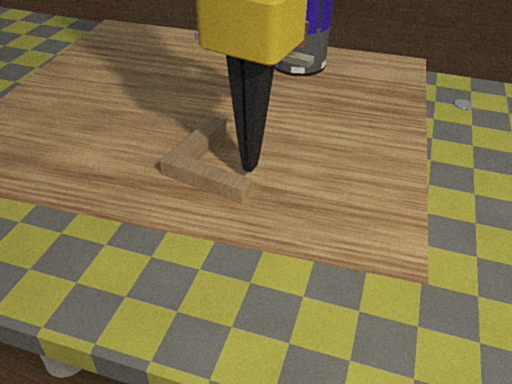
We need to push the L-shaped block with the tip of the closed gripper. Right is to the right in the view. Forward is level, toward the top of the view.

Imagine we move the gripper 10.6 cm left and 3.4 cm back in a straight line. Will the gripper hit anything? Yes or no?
Yes
